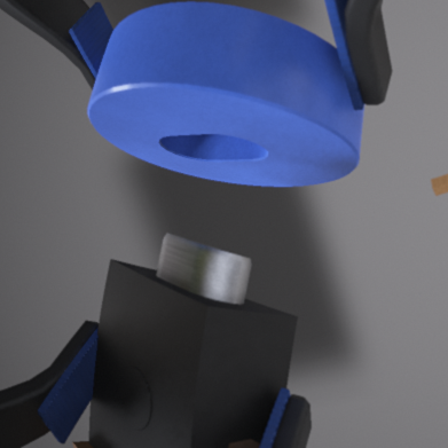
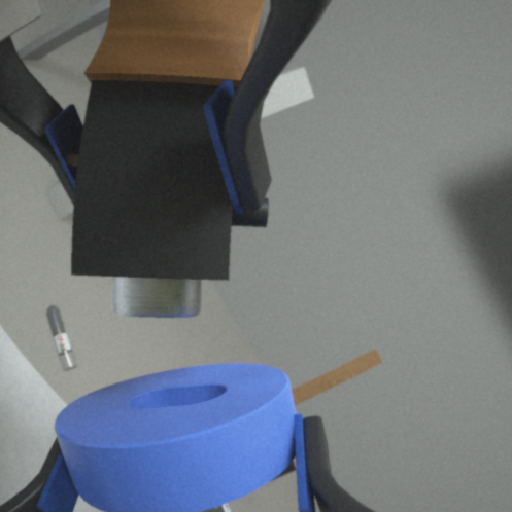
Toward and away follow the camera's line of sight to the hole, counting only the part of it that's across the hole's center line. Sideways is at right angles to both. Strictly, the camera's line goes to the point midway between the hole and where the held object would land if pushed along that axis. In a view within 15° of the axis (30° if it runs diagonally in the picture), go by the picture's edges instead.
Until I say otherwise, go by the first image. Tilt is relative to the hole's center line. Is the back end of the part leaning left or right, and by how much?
Left, 8°

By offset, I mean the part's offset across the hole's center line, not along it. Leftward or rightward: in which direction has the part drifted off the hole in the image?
Rightward

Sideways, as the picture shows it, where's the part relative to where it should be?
Too far right

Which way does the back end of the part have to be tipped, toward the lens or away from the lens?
Toward the lens
